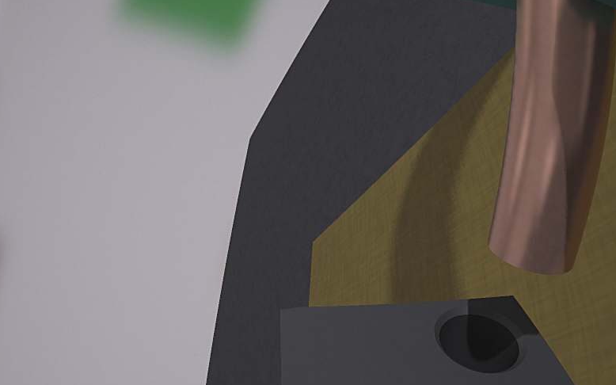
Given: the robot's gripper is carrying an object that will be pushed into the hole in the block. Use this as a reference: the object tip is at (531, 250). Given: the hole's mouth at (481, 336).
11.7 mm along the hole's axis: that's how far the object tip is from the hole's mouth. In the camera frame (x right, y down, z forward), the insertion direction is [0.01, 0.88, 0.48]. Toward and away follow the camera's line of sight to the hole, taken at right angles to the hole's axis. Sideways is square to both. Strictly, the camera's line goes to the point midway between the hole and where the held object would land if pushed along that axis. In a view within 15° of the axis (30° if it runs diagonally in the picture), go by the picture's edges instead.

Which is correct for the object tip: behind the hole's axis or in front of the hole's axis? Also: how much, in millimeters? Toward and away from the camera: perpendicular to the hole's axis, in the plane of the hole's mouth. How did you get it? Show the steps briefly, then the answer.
Tip at (531, 250), hole at (481, 336)
Gap along the axis ≈ 11.7 mm
Pushed straight in, it lands at (502, 332)
Its miss has a component of 10.9 px away from the viewer
Scale that way ≈ 5.08 px/mm
Offset = 10.9 / 5.08 = 2.1 mm
Answer: Behind, 2.1 mm

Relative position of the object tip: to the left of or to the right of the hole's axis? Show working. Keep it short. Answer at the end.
Tip at (531, 250), hole at (481, 336)
Gap along the axis ≈ 11.7 mm
Pushed straight in, it lands at (502, 332)
Its miss has a component of 17.7 px to the right
Scale that way ≈ 7.85 px/mm
Offset = 17.7 / 7.85 = 2.3 mm
Answer: Right

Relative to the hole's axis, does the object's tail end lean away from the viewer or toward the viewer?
Away

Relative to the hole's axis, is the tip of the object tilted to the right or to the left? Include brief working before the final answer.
Tip at (531, 250)
20 mm back along its center line: (564, 60)
If it were straight, that would be at (570, 61)
The difference has a component of 5.8 px to the left
At about 10.08 px/mm, that's 5.8 / 10.08 = 0.6 mm
Its tail end leans asin(0.6 / 20) = 2° that way, so its tip points to the right
Answer: Right

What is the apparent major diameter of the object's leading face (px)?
89 px

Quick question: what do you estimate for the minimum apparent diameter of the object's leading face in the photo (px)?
37 px

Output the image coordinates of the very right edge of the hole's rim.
(520, 351)

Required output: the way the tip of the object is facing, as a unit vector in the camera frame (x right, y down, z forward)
[0.01, 0.90, 0.43]

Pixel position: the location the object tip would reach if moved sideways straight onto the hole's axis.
(509, 252)
